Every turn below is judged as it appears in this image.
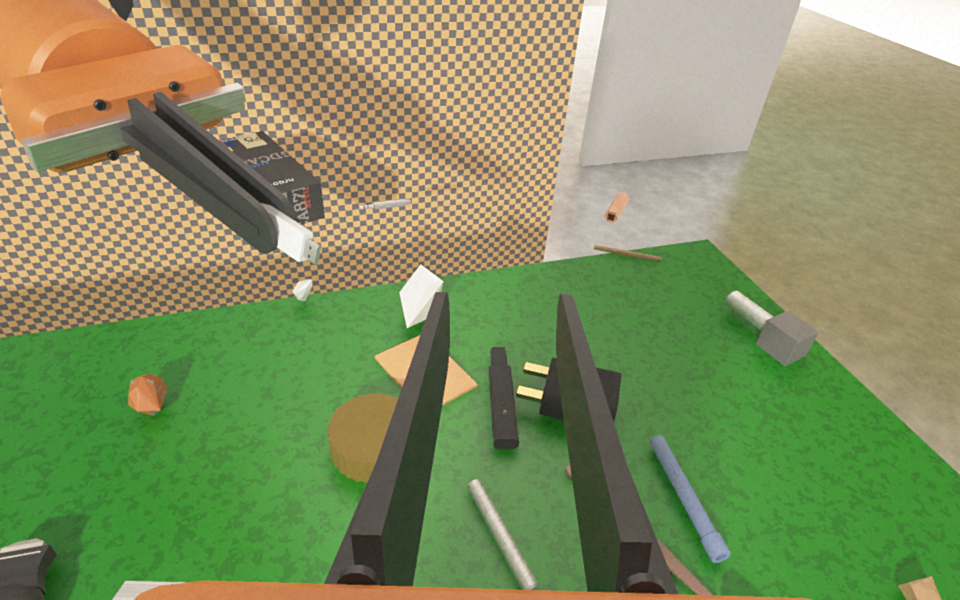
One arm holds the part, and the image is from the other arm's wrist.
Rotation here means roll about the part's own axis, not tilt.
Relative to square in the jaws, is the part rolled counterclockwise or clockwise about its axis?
clockwise
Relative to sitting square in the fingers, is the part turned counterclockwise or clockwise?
clockwise
